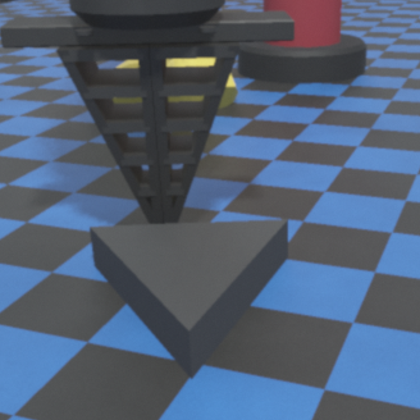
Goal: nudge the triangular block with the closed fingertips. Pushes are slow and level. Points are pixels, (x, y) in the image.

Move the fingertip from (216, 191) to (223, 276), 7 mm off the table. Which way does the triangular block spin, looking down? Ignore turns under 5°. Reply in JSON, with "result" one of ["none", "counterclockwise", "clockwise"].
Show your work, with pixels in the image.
In the image, it goes mostly down.
The center of mass is at (190, 273).
The push's line passes right of the center of mass.
Pushing down, right of the center of mass, turns it clockwise.
Answer: {"result": "clockwise"}
